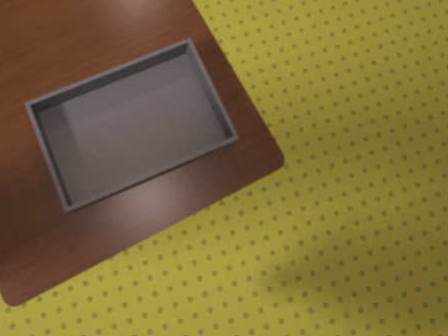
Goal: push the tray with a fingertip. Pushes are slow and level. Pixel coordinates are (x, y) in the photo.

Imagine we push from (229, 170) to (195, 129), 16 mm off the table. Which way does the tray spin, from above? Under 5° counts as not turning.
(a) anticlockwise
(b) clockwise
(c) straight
a
